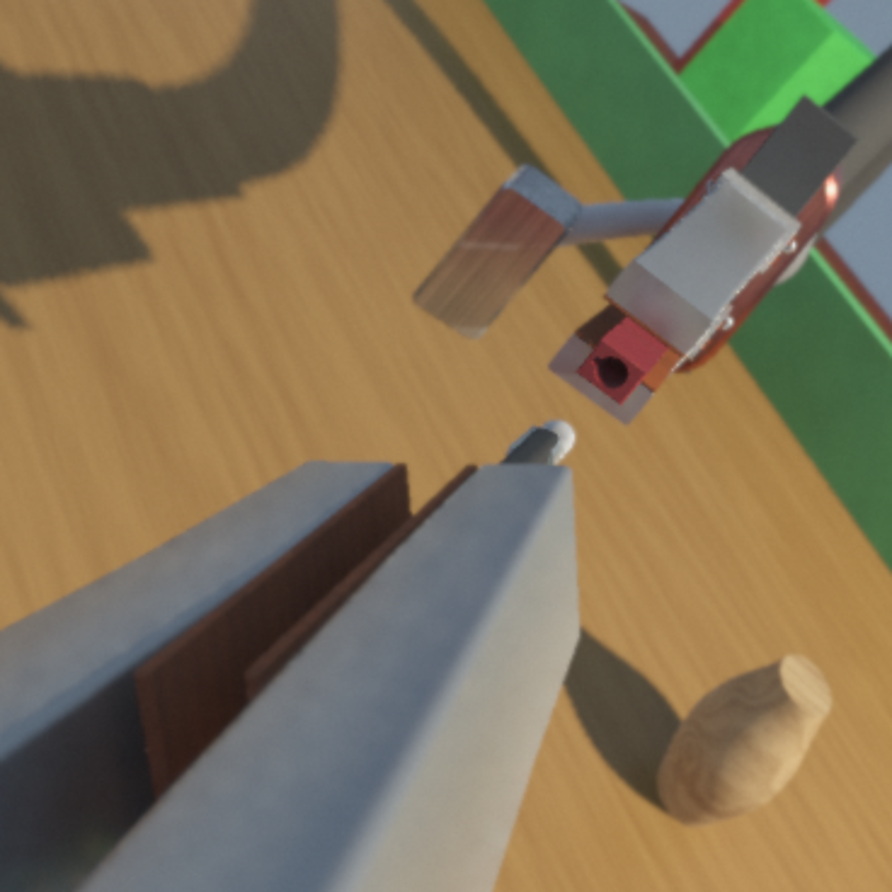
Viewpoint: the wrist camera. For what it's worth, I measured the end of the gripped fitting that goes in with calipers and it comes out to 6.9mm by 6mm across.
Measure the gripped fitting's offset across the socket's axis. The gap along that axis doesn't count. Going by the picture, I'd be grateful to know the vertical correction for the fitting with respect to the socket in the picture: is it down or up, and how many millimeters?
Up, 2 mm
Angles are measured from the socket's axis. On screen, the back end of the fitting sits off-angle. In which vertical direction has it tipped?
Up
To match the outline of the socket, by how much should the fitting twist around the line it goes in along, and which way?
Clockwise, 18°.
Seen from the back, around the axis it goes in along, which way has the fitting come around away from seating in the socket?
Counterclockwise
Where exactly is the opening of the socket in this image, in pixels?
(611, 372)
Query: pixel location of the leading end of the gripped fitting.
(555, 437)
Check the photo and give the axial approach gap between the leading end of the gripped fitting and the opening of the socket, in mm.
28 mm
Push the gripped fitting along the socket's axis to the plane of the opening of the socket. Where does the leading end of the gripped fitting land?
(607, 383)
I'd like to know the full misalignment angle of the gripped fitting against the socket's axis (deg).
9°
